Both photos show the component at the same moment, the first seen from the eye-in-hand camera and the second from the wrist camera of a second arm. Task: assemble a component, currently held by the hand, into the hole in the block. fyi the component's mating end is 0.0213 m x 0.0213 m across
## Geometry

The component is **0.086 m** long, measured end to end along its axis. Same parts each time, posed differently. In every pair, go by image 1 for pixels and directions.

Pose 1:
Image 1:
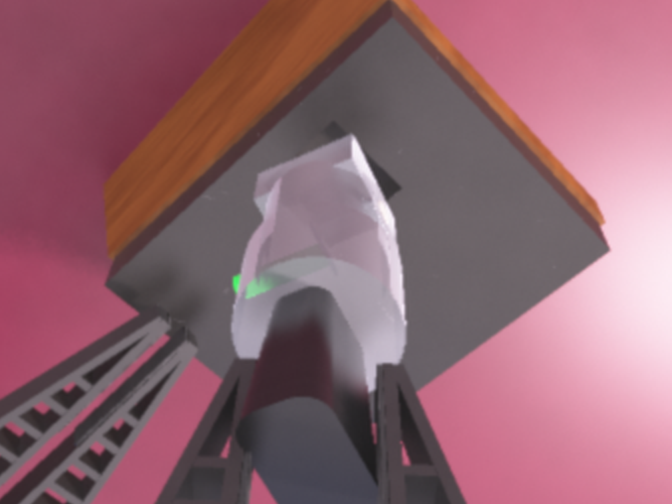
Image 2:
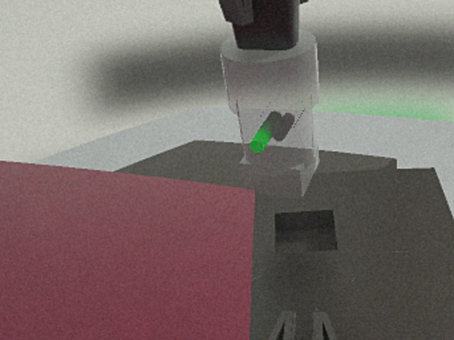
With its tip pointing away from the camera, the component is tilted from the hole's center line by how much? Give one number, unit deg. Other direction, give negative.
0

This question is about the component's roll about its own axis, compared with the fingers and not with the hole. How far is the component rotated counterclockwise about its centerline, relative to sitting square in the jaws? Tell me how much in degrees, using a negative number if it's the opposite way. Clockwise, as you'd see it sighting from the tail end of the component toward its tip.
27

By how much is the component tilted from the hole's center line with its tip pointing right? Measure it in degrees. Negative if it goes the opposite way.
1

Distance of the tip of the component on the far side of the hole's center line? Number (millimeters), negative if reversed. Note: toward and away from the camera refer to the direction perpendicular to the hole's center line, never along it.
-8.5
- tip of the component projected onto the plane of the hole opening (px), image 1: (328, 152)

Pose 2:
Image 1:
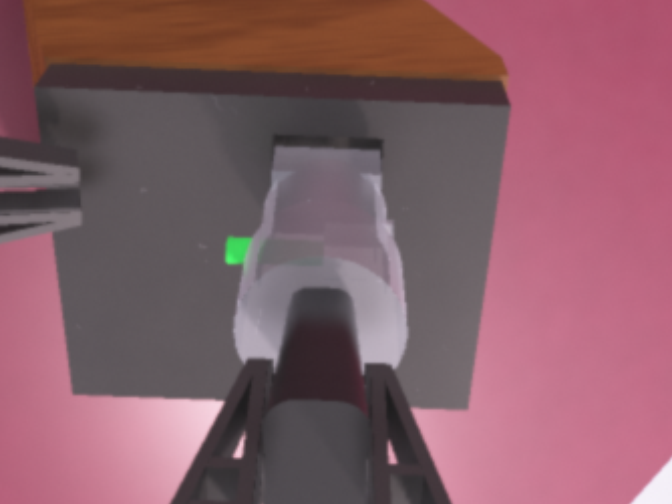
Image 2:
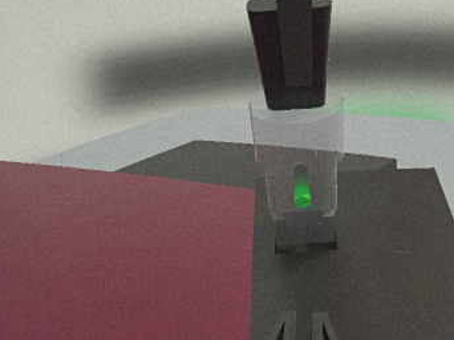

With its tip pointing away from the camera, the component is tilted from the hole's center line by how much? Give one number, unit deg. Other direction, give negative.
0

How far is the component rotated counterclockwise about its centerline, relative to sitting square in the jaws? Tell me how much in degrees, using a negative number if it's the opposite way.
0

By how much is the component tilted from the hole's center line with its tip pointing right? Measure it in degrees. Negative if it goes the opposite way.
0

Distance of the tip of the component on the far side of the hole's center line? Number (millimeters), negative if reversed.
0.0
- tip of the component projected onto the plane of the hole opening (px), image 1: (326, 187)
